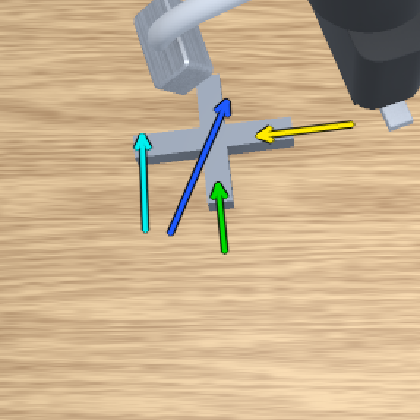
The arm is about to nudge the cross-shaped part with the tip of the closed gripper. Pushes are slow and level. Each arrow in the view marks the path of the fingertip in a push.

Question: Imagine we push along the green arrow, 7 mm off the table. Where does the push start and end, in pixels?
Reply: From (224, 251) to (218, 185)

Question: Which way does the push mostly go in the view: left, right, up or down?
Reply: up

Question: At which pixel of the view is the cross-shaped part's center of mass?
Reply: (214, 141)

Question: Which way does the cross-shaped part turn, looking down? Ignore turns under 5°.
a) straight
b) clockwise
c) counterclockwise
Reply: a
